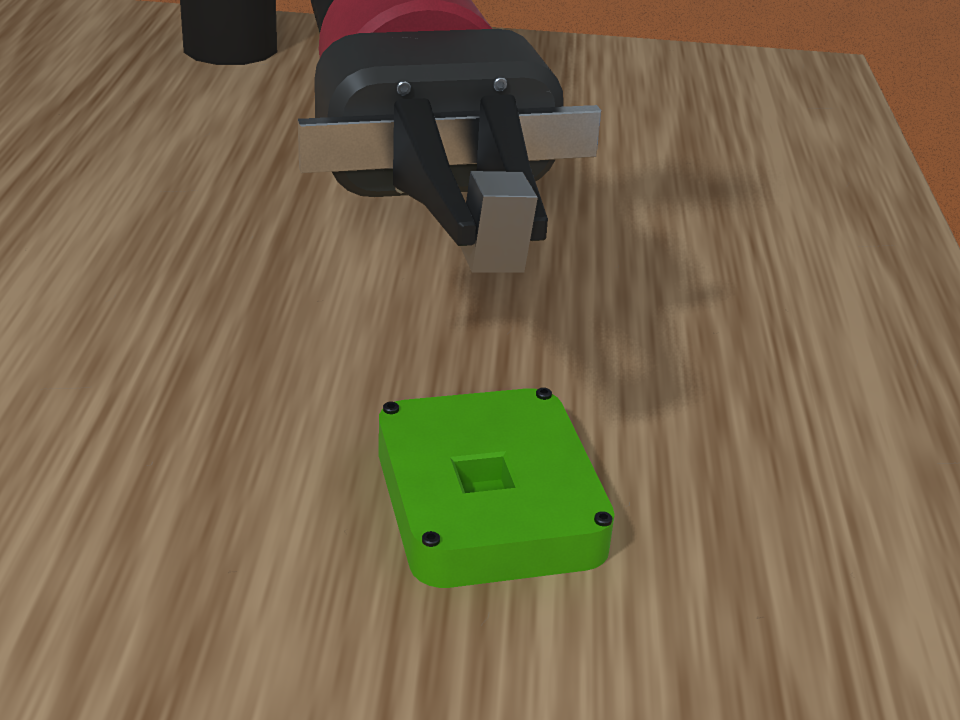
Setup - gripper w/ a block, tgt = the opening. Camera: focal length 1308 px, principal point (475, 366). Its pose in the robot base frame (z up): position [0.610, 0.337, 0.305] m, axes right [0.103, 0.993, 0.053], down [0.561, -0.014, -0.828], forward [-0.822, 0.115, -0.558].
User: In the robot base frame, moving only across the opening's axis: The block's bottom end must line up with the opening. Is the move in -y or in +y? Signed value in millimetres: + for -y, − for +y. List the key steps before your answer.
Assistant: Move right ≈ 2.7 mm, along [0.15, 0.99, 0.00]
Move away from the camera ≈ 0.9 mm, along [-0.99, 0.15, 0.00]
y: 2.7 × 0.99 + 0.9 × 0.15 = 2.8 mm
=> -2.8
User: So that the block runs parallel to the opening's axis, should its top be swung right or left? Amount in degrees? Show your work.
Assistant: Tip at (491, 259)
20 mm back along its center line: (500, 202)
If it were straight, that would be at (495, 202)
The difference has a component of 5.3 px right
At about 3.26 px/mm, that's 5.3 / 3.26 = 1.6 mm
Its top leans asin(1.6 / 20) = 5° that way, so its tip points left
=> left, 5°
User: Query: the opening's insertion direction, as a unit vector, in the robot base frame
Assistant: [0.00, 0.00, -1.00]
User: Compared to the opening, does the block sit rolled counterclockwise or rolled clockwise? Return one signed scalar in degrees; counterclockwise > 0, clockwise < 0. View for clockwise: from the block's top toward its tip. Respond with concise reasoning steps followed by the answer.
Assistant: Across its tip, its midline runs from (465, 259) to (517, 259)
Matched to the opening, that would run from (465, 259) to (517, 259)
So it's rolled about 0°
=> 0
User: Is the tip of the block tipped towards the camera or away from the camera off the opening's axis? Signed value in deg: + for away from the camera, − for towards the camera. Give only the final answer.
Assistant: -1
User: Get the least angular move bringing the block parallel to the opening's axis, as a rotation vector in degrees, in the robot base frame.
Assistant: [5, 0, 0]
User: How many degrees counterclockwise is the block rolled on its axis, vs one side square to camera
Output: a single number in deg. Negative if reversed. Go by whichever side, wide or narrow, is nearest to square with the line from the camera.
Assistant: 18
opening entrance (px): (484, 471)
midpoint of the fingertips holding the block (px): (503, 233)
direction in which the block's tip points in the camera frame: [-0.13, 0.83, 0.54]
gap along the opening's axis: 85.8 mm
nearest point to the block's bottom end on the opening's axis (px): (500, 258)
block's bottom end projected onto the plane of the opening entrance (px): (477, 472)
